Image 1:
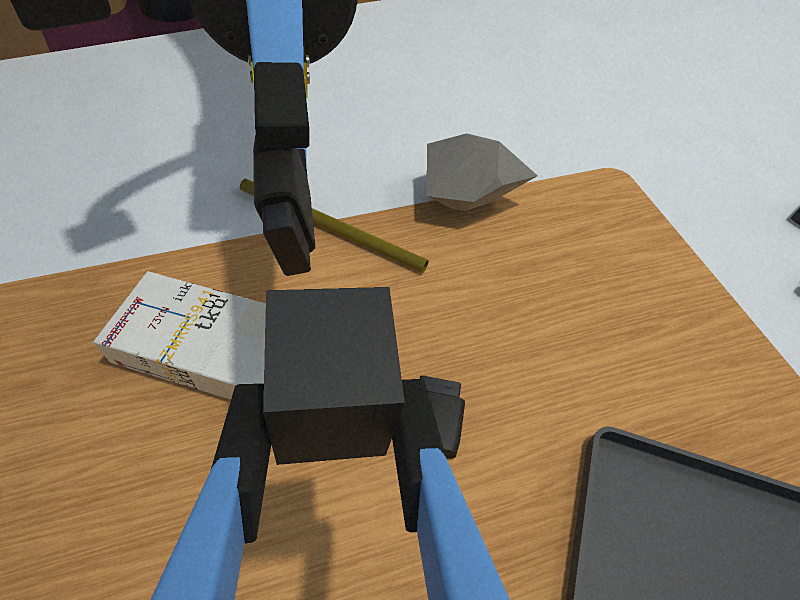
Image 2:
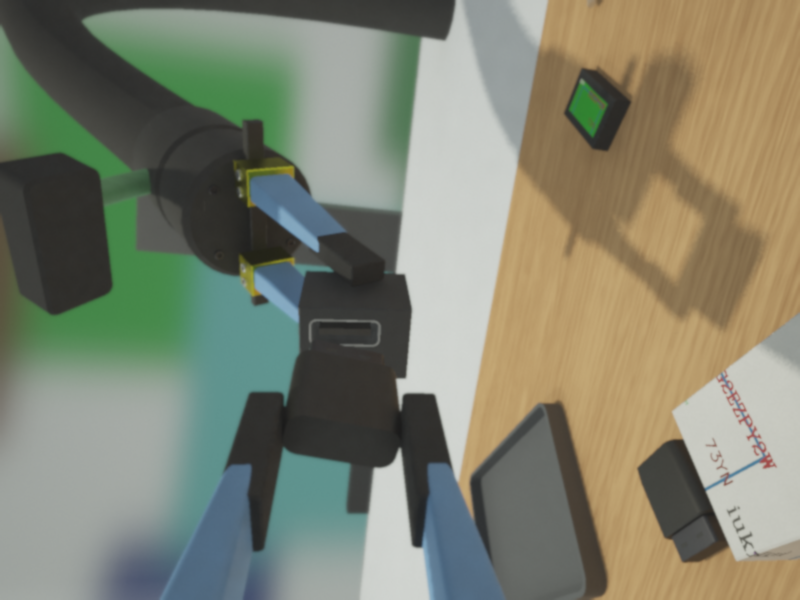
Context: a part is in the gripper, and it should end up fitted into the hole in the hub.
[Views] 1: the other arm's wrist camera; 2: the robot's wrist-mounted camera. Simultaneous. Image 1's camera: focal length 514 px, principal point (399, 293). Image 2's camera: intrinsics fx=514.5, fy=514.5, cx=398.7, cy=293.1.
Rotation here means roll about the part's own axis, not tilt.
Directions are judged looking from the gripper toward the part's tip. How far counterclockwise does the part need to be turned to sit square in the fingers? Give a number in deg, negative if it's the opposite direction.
+13

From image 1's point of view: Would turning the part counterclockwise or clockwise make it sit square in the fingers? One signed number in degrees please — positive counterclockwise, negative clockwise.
-13

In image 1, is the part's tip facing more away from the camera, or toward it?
Toward
